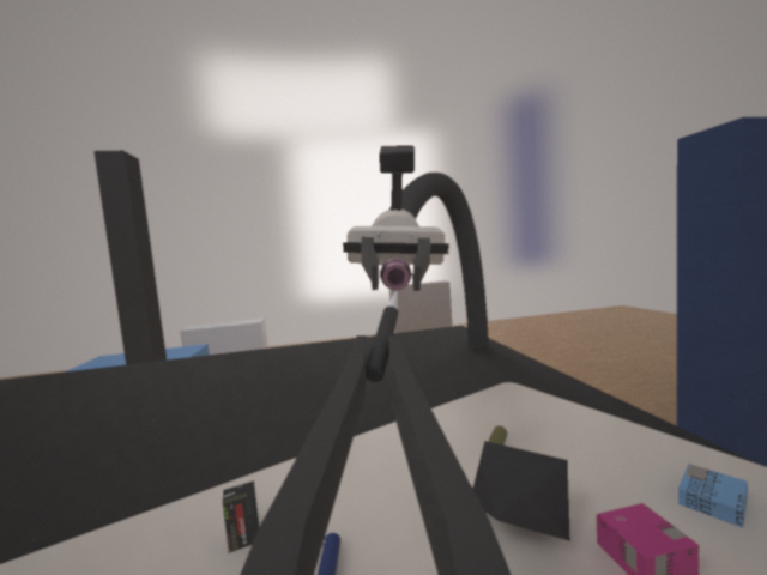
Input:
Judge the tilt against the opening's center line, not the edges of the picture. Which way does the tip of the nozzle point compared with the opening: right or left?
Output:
Right
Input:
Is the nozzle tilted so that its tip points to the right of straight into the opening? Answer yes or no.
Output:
yes
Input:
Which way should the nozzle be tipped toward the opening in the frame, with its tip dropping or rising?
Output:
dropping
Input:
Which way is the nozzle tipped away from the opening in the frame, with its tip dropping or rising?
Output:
rising
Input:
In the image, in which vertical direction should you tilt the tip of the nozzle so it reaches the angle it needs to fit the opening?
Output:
Down
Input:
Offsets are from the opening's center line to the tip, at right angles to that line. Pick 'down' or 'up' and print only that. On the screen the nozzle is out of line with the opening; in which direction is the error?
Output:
down
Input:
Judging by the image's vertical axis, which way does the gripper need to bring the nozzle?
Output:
Up
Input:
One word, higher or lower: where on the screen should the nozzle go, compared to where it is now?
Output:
higher
